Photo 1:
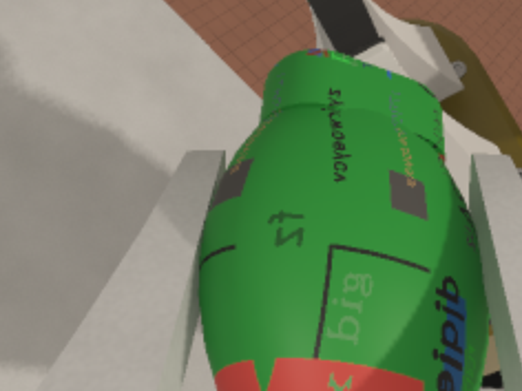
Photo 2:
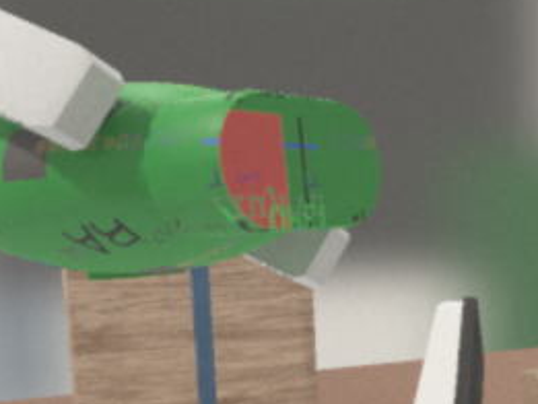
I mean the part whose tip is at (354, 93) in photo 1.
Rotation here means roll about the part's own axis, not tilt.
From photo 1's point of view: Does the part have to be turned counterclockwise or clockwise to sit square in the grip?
Counterclockwise

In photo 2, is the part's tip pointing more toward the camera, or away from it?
Toward

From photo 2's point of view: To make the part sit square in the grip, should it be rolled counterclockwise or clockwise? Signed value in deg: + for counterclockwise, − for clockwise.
-27

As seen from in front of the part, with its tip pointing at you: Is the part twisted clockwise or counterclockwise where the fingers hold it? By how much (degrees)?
Counterclockwise, 27°
